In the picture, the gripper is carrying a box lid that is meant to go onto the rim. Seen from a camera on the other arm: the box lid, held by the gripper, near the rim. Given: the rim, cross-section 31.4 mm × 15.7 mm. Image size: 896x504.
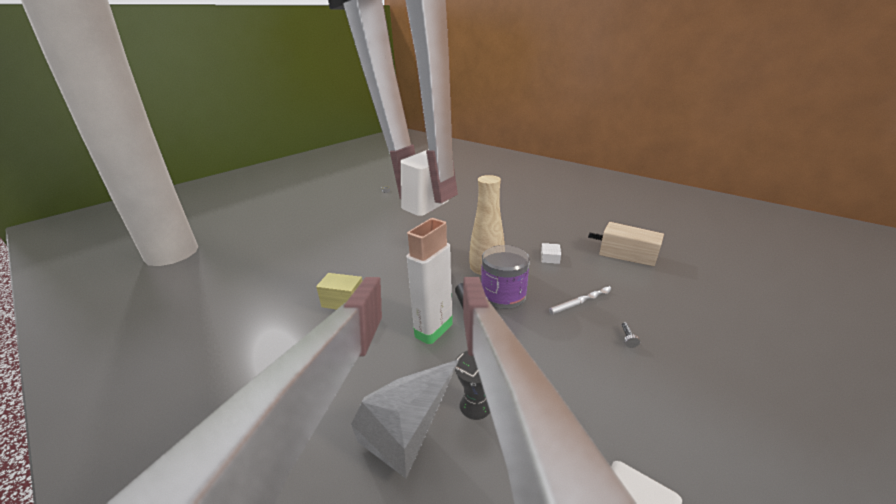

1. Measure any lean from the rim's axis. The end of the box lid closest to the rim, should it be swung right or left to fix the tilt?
It should be swung right.
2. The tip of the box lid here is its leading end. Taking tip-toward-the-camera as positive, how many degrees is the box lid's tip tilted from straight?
-4 degrees
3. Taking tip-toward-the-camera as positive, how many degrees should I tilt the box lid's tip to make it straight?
4 degrees
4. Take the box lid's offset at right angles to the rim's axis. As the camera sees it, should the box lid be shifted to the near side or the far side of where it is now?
the far side
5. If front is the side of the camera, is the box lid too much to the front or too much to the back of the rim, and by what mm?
Too much to the front, 5.0 mm.
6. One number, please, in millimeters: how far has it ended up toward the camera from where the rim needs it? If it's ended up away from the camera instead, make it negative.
+5.0 mm
